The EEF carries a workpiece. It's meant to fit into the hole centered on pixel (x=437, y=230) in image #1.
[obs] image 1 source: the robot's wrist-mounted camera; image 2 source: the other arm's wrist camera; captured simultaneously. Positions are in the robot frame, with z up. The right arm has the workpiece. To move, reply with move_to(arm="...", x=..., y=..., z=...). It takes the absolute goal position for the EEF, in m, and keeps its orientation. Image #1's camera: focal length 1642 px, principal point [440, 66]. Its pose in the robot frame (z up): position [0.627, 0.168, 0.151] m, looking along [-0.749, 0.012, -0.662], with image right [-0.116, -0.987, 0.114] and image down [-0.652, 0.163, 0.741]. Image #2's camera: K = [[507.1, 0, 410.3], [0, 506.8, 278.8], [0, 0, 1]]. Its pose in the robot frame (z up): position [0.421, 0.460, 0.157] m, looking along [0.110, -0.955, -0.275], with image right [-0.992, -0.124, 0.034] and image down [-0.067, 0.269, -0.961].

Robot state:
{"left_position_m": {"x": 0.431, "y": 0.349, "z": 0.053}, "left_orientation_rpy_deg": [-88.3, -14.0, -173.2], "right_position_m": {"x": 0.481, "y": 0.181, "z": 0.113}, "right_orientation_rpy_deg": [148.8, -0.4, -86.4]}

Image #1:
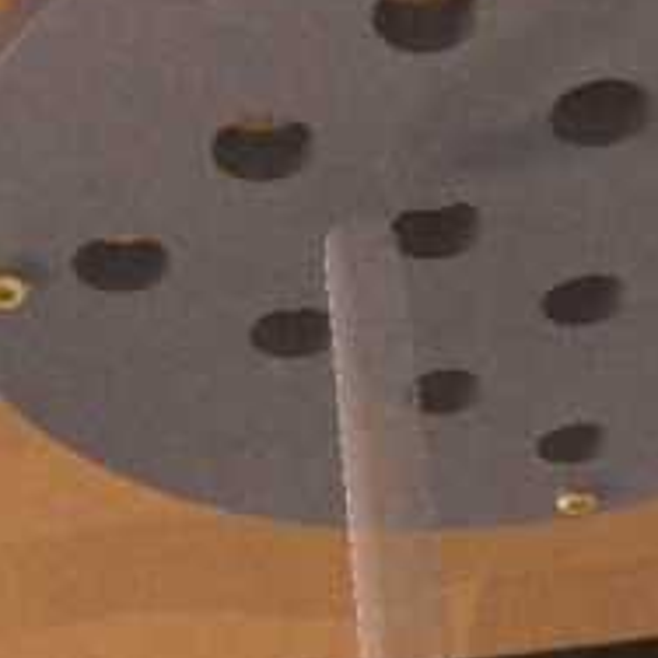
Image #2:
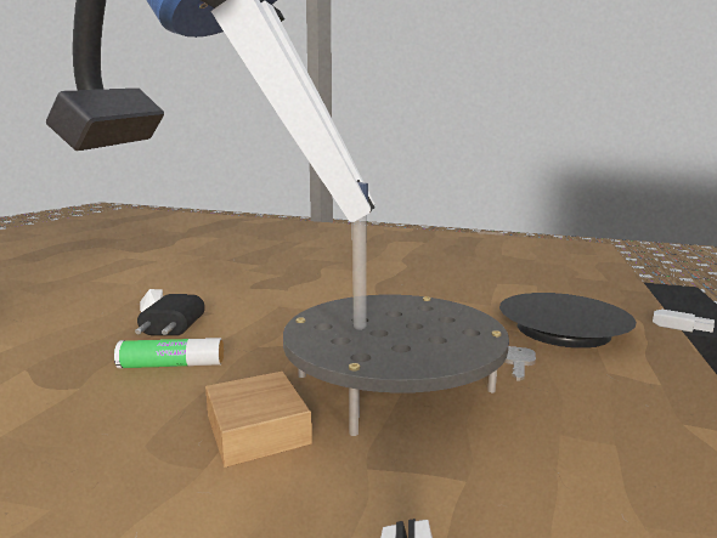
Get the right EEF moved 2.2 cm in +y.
move_to(arm="right", x=0.481, y=0.203, z=0.113)
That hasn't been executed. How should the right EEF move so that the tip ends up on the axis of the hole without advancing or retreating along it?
move_to(arm="right", x=0.471, y=0.173, z=0.113)
